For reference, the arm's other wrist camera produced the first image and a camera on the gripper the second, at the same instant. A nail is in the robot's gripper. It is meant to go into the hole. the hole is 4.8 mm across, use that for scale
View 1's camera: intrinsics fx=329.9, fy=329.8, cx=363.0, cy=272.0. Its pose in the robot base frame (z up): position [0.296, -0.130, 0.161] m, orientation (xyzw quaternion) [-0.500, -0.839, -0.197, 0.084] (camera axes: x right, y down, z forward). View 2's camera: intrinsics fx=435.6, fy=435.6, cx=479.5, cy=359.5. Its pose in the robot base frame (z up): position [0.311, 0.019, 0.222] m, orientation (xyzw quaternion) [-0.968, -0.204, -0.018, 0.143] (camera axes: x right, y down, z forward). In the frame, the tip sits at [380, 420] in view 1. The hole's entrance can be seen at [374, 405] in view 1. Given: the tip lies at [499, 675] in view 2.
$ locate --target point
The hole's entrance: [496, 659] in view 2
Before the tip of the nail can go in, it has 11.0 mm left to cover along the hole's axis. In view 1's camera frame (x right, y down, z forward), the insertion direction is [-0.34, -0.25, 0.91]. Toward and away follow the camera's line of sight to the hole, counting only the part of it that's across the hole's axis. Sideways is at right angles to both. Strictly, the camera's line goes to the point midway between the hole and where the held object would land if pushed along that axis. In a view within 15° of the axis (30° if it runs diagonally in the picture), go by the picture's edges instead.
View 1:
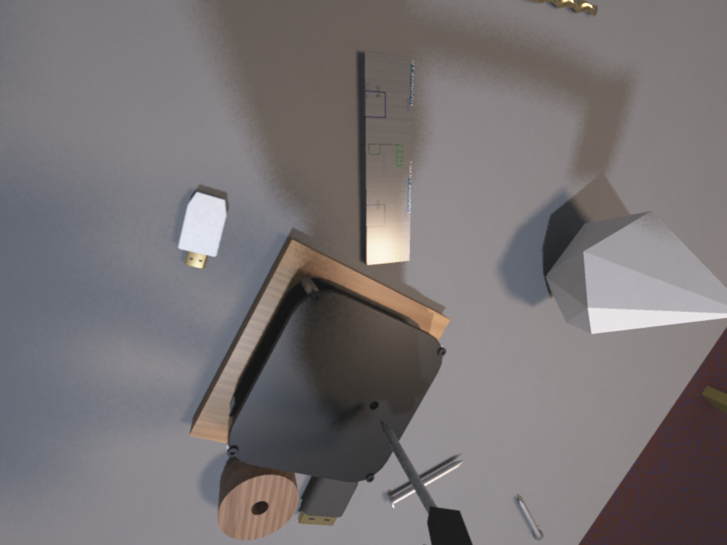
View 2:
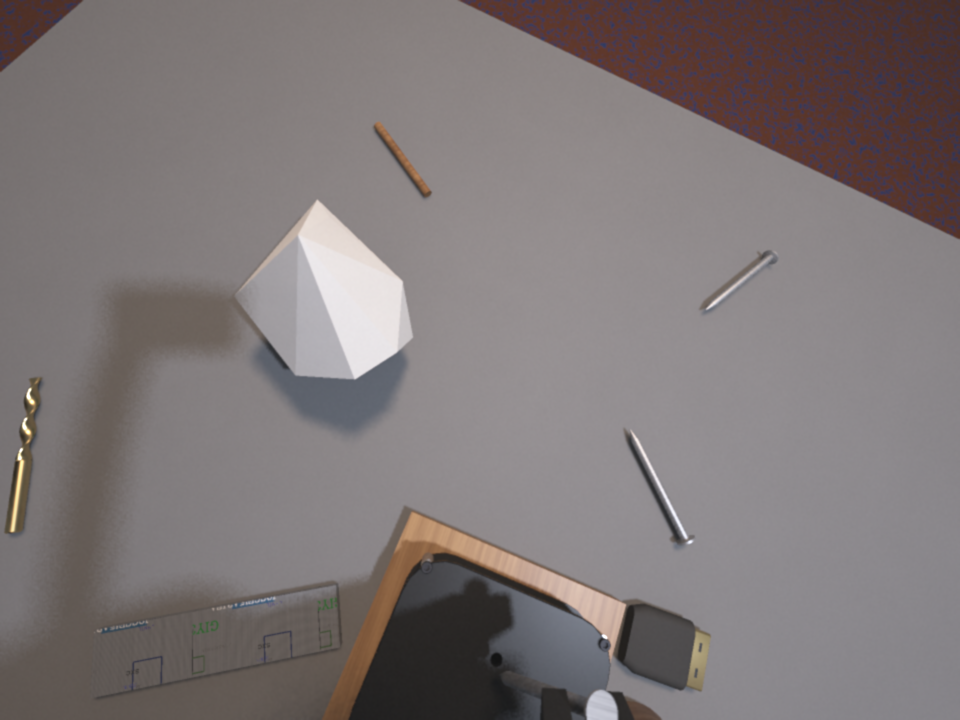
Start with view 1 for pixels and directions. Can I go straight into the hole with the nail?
Not yet. Swing the nail's rear end 21° nearer to the camera, pivoting on its tip. Shift the nail 1 mm to the right and 1 mm further from the camera. Then slide it straight in.
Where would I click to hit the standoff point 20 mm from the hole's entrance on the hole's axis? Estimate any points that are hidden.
[391, 433]
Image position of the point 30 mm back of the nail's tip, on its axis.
[418, 485]
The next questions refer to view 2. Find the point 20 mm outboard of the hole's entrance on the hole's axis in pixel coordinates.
[504, 682]
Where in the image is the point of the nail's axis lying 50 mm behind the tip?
[581, 705]
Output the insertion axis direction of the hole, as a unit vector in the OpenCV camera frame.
[-0.09, 0.27, 0.96]
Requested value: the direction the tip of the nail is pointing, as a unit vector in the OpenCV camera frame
[-0.39, 0.43, 0.81]
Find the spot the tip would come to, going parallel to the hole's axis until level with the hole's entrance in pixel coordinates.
[495, 663]
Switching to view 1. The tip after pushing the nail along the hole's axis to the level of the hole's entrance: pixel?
[372, 405]
